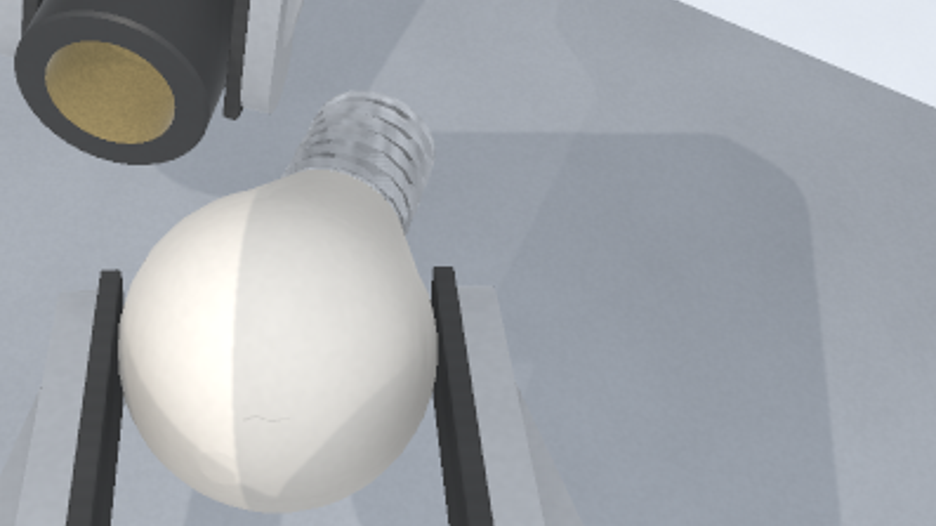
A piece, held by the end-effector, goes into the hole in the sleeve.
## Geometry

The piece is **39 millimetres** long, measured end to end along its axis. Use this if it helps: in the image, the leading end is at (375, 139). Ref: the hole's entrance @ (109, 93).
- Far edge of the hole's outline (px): (96, 136)
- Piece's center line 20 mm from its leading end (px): (305, 288)
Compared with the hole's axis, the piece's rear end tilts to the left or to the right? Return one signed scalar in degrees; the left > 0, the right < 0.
6
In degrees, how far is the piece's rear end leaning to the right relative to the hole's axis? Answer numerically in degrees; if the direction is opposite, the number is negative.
-6
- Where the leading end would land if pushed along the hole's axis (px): (386, 102)
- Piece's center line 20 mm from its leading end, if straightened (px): (323, 306)
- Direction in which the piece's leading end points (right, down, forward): [0.33, -0.57, 0.76]
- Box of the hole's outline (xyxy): [45, 41, 174, 143]
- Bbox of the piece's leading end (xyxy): [315, 88, 436, 188]
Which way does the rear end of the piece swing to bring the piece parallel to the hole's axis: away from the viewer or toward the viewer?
Away
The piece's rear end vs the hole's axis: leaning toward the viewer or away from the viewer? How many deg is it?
3° toward
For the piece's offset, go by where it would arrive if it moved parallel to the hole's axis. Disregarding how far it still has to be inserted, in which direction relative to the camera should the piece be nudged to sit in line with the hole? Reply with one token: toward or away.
away
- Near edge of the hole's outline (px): (124, 48)
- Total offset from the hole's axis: 28.4 mm
